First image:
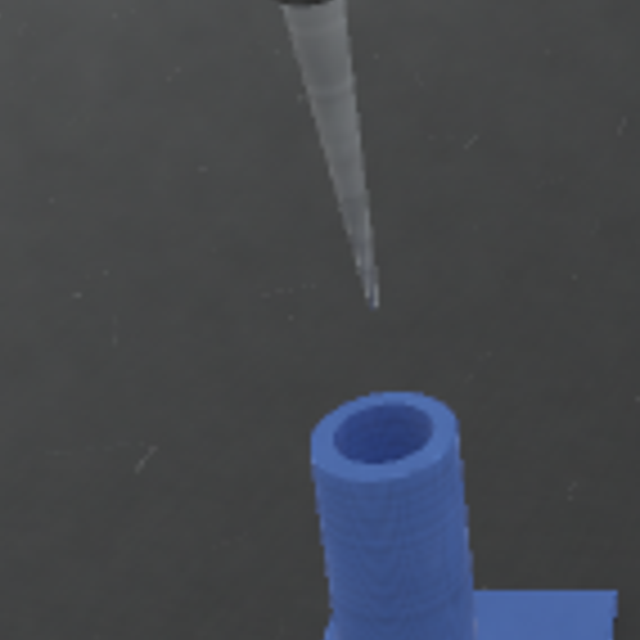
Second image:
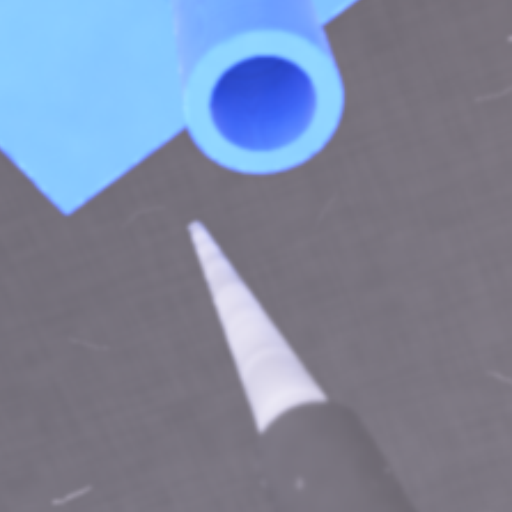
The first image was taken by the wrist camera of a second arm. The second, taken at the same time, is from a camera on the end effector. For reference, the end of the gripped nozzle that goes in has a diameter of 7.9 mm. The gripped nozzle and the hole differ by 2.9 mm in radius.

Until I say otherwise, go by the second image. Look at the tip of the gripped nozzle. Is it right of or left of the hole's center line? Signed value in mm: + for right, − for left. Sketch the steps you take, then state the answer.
Tip at [195, 227], hole at [263, 104]
Gap along the axis ≈ 11.7 mm
Pushed straight in, it lands at [190, 184]
Its miss has a component of 84.8 px left
Scale that way ≈ 7.76 px/mm
Offset = 84.8 / 7.76 = 10.9 mm
Answer: -10.9
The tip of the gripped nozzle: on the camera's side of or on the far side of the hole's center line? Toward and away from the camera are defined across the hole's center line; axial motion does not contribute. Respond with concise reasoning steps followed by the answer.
The second image: tip at [195, 227], hole at [263, 104]
The first image: tip at [374, 304], hole at [383, 432]
Let g be the gap along the axis, d the offset away from the second image's camera, and s the offset to the right in the second image
s ≈ -10.9 mm
In the second image it looks 13.3 mm out along the axis: 0.43 g + 0.9 d + 0.06 s = 13.3
In the first image it looks 18.0 mm out along the axis: 0.82 g + 0.41 d - 0.41 s = 18.0
Solving: g = 11.5 mm, d = 10.0 mm
Answer: far side
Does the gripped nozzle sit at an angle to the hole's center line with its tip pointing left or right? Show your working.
Tip at [195, 227]
50 mm back along its center line: [302, 432]
If it were straight, that would be at [225, 479]
The difference has a component of 83.6 px right
At about 10.45 px/mm, that's 83.6 / 10.45 = 8.0 mm
Its rear end leans asin(8.0 / 50) = 9° that way, so its tip points left
Answer: left
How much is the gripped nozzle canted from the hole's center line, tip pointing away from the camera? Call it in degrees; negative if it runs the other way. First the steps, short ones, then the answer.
If it were straight, the gripped nozzle would be seen about 29° from end-on
It's seen about 26° from end-on
Its rear end leans 29 - 26 = 3° towards the camera, so its tip points away from the camera
Answer: 3
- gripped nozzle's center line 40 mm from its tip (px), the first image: [327, 70]
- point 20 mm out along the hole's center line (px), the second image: [279, 175]
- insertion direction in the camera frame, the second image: [0.06, -0.45, 0.89]
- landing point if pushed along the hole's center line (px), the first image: [382, 373]
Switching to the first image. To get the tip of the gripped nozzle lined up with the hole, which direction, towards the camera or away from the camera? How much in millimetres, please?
towards, 14.7 mm
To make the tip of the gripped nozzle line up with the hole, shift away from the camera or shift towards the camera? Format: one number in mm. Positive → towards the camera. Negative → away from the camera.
14.7
